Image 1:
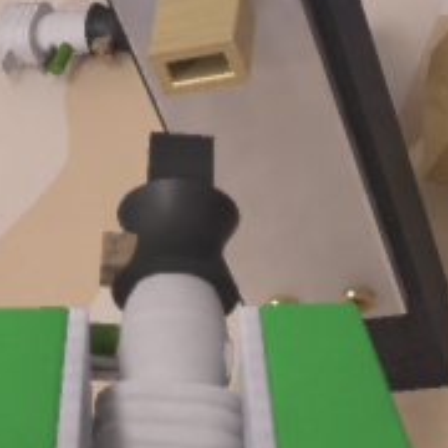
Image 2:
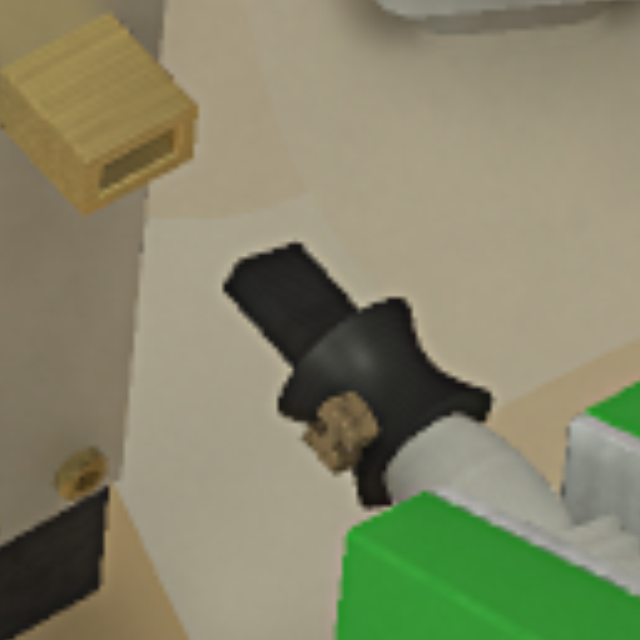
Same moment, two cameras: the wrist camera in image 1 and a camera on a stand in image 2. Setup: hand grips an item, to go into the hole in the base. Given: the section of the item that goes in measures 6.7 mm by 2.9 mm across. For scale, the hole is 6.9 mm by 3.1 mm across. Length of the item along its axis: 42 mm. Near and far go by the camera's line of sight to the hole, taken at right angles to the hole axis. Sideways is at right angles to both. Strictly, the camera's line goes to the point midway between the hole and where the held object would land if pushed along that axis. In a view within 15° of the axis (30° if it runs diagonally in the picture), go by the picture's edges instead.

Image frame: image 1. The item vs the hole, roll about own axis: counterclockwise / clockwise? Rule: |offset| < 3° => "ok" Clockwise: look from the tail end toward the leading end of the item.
clockwise
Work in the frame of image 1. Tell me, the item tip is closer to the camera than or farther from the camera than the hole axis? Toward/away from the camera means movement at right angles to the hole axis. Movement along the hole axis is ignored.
closer
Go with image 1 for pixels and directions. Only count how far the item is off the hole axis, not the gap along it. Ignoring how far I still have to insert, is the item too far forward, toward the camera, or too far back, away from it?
It's too far forward.
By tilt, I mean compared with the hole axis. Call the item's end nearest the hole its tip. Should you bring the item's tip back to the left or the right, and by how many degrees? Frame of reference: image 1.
The right, 4°
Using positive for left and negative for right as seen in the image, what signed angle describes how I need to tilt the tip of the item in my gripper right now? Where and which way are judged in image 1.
-4°
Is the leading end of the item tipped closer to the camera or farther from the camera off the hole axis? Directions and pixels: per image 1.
closer
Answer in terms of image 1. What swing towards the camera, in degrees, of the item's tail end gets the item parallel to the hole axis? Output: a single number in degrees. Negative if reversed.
5
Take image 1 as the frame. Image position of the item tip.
[181, 142]
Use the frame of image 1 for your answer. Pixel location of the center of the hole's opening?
[198, 69]
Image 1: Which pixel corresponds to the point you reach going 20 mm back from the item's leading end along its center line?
[174, 302]
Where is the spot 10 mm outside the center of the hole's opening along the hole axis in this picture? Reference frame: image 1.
[190, 130]
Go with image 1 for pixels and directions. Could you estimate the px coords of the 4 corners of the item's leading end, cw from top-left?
[150, 130], [214, 135], [212, 153], [148, 148]
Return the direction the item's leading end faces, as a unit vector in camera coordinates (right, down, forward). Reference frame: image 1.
[0.05, -0.73, 0.68]
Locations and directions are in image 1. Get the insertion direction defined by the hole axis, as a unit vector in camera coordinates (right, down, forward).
[0.12, -0.66, 0.74]
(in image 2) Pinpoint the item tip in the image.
[259, 263]
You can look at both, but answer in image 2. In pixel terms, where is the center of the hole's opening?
[140, 160]
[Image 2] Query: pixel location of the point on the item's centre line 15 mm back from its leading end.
[389, 409]
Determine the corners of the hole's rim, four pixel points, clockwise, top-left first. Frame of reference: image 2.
[103, 167], [179, 127], [176, 154], [101, 194]
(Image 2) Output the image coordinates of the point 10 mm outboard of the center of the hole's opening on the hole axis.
[221, 248]
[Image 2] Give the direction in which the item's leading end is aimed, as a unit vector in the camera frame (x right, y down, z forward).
[-0.59, -0.72, 0.36]
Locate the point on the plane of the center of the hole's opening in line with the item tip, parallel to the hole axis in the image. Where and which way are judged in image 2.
[143, 140]
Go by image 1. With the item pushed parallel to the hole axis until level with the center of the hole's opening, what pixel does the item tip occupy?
[194, 54]
